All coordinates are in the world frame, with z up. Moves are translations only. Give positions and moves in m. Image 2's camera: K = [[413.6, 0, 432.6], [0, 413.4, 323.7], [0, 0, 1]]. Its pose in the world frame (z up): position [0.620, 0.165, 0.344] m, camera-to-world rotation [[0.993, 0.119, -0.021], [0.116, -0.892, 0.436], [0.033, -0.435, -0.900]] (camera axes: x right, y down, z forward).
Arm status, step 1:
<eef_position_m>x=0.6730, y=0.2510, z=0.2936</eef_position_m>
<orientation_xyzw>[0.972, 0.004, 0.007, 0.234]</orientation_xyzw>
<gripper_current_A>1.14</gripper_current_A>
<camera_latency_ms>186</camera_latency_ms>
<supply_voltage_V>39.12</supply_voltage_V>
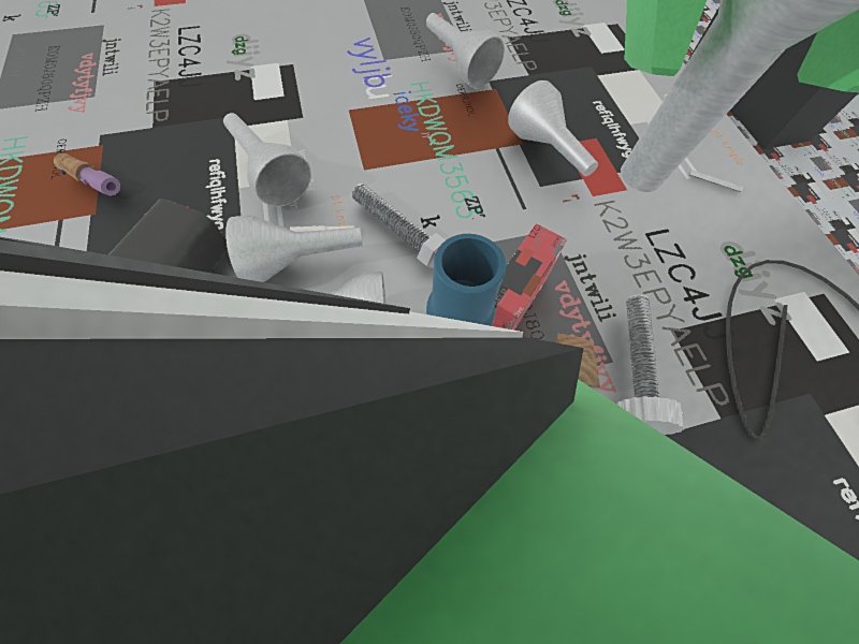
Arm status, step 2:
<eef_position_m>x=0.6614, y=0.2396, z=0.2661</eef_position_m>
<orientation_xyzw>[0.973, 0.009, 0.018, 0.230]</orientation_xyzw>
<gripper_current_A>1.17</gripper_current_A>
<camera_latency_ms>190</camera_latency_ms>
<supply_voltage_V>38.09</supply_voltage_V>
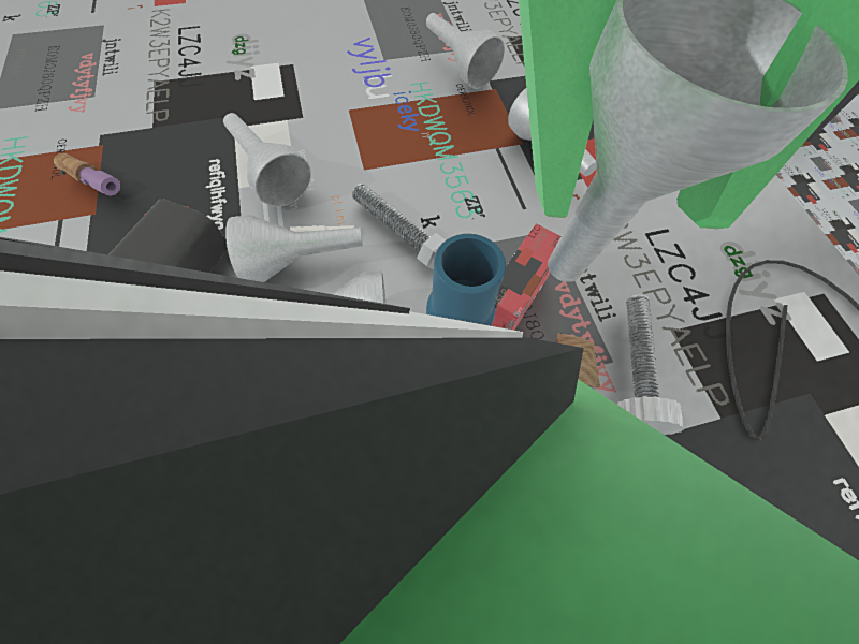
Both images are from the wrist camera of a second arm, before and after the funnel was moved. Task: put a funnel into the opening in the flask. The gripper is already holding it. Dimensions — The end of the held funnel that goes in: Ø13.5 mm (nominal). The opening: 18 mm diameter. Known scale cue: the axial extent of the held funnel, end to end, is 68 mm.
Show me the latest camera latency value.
190 ms
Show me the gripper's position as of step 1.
x=0.6730, y=0.2510, z=0.2936
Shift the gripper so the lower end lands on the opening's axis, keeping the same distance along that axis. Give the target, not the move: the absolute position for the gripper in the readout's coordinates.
x=0.6323, y=0.2385, z=0.2661
